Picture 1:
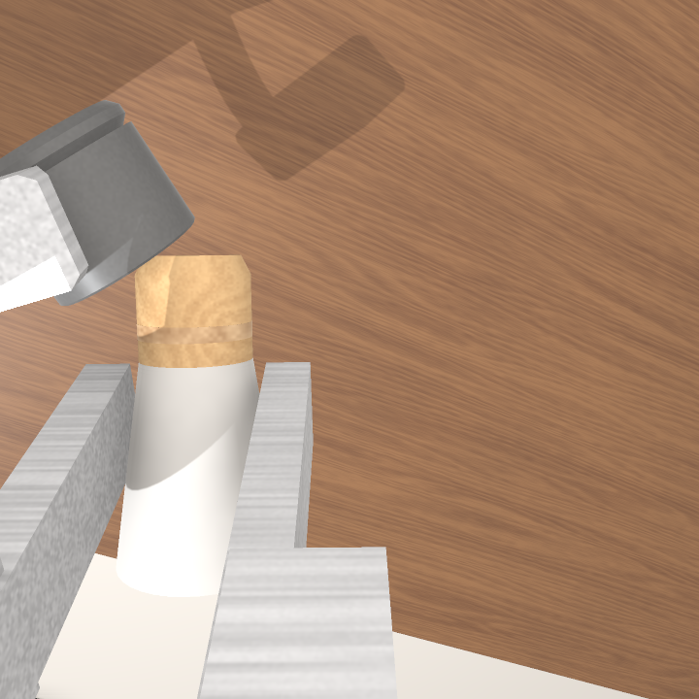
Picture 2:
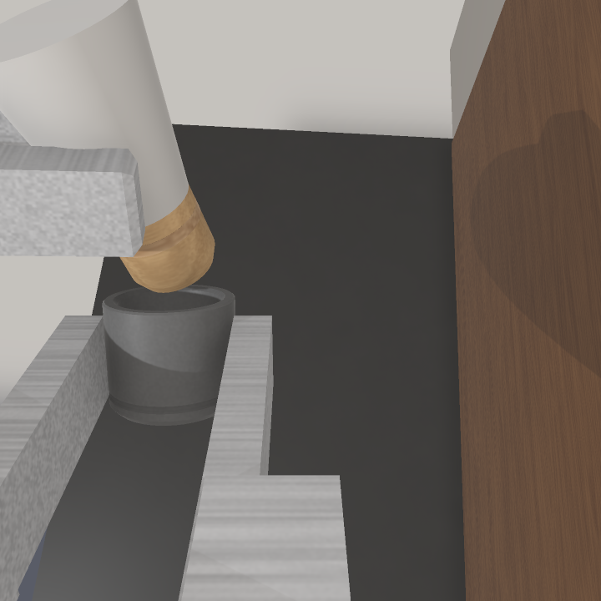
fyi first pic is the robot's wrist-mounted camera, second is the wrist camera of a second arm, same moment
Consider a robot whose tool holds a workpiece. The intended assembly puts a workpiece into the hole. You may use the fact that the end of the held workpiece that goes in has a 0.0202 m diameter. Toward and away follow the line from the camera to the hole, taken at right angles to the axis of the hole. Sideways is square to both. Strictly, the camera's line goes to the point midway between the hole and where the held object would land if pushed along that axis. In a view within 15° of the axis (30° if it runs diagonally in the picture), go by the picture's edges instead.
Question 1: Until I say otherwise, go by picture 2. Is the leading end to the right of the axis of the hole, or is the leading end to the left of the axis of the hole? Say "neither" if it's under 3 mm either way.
neither

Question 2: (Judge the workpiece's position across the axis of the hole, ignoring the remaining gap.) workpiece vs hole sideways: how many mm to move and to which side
2.1 mm, left

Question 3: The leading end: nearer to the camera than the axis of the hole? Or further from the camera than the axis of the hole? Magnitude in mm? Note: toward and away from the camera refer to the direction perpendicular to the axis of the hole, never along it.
further, 9.9 mm

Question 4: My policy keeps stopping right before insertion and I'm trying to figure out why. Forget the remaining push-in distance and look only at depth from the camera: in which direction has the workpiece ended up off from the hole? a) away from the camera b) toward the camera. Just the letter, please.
a

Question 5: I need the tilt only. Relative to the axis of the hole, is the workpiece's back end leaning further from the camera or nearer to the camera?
nearer

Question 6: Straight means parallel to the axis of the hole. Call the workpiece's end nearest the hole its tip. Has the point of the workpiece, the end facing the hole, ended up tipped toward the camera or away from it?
Away from it

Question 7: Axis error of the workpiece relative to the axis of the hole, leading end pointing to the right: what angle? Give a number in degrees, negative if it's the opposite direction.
21
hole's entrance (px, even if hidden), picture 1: [129, 261]
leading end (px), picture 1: [192, 255]
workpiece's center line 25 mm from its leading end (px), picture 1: [197, 393]
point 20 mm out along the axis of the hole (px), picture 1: [193, 349]
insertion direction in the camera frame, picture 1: [-0.49, -0.79, -0.37]
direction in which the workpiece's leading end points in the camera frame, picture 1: [-0.01, -0.99, -0.13]
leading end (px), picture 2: [178, 266]
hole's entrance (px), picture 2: [170, 297]
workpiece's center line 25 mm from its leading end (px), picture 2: [129, 175]
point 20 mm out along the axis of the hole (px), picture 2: [165, 203]
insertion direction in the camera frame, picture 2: [0.00, 0.98, 0.22]
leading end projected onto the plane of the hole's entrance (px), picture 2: [179, 287]
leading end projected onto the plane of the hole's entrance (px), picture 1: [177, 232]

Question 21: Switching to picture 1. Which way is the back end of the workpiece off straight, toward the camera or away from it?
Toward the camera, by 8°.

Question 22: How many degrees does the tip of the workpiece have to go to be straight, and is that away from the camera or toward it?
8°, toward the camera
